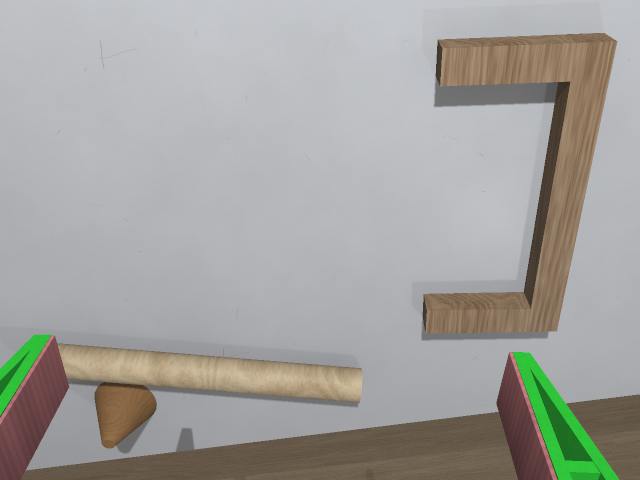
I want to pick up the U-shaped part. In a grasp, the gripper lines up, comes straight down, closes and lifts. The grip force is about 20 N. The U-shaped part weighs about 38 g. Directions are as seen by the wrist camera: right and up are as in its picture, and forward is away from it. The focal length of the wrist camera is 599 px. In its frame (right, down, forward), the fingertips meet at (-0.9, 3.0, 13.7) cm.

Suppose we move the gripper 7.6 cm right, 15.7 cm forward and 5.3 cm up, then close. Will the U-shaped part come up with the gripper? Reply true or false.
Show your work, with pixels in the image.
Open fingertips: (354, 190) and (560, 196)
Their height above the table: 0.6 cm
Way in: a finger hits the U-shaped part at (570, 190).
Answer: false
